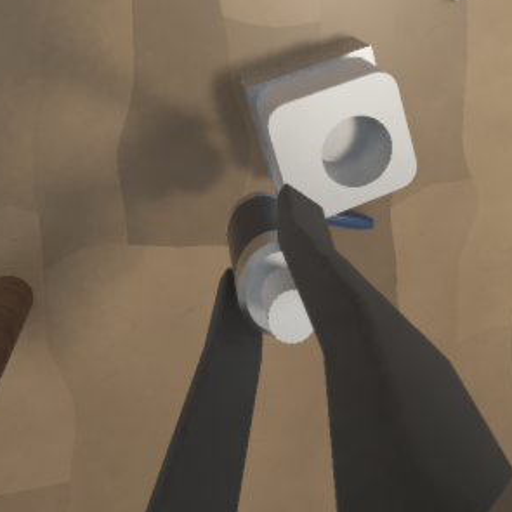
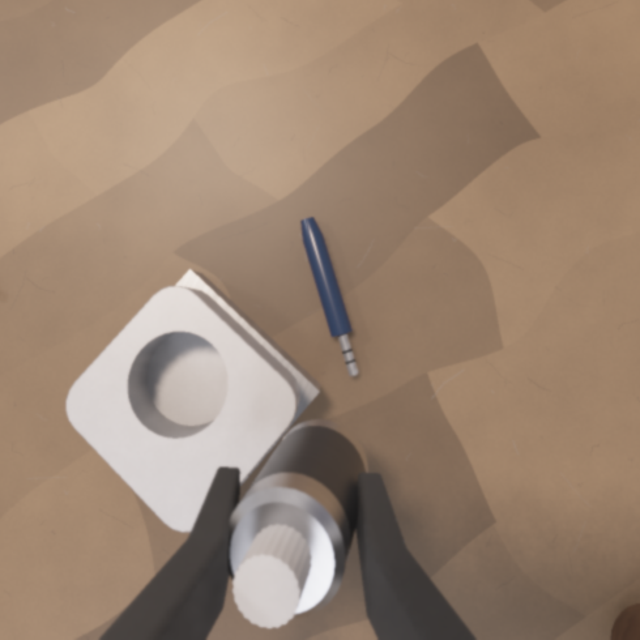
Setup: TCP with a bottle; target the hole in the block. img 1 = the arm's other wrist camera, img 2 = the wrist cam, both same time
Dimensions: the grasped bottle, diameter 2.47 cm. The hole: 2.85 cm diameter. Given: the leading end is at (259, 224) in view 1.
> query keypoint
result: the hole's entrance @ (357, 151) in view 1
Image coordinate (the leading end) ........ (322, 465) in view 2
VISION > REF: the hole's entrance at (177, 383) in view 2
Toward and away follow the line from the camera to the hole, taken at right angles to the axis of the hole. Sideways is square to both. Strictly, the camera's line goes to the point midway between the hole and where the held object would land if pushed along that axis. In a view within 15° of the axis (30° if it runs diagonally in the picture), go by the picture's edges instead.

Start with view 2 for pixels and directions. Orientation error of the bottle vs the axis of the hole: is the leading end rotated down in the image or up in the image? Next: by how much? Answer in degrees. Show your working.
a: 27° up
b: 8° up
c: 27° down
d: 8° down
Leading end at (322, 465)
50 mm back along its center line: (279, 560)
If it were straight, that would be at (319, 521)
The difference has a component of 41.0 px down in the image
At about 5.73 px/mm, that's 41.0 / 5.73 = 7.2 mm
Its tail end leans asin(7.2 / 50) = 8° that way, so its leading end points up in the image
Answer: b
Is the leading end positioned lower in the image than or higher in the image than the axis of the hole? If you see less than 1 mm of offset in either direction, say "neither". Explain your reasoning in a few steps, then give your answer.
Leading end at (322, 465), hole at (177, 383)
Gap along the axis ≈ 2.3 mm
Pushed straight in, it lands at (322, 463)
Its miss has a component of 78.2 px down in the image
Scale that way ≈ 3.9 px/mm
Offset = 78.2 / 3.9 = 20.1 mm
Answer: lower
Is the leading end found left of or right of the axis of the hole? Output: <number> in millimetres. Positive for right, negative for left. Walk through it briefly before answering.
Leading end at (322, 465), hole at (177, 383)
Gap along the axis ≈ 2.3 mm
Pushed straight in, it lands at (322, 463)
Its miss has a component of 146.3 px right
Scale that way ≈ 3.64 px/mm
Offset = 146.3 / 3.64 = 40.2 mm
Answer: 40.2
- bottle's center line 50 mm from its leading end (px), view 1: (284, 293)
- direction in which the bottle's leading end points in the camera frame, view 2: [0.21, 0.09, 0.97]
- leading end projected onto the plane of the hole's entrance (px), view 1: (258, 221)
